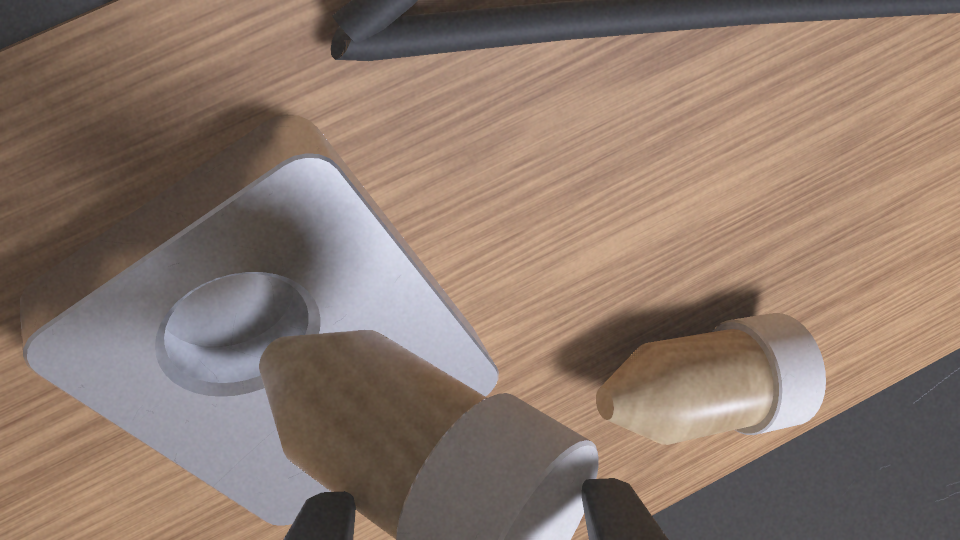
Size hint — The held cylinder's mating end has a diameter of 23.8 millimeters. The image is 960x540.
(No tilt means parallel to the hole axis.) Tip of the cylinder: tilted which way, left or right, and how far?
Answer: 28° to the left
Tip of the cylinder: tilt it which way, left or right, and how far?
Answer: 28° to the right
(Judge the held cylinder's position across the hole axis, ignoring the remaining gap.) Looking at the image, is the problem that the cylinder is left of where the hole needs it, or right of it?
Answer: It's right of it.
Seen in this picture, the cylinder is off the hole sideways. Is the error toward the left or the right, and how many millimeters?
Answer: Toward the right, 4 mm
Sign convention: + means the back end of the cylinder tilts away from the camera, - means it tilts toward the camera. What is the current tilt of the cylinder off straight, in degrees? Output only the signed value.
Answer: +3
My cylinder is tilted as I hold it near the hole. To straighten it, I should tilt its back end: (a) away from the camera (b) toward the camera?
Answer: b
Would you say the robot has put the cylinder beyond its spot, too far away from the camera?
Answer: No
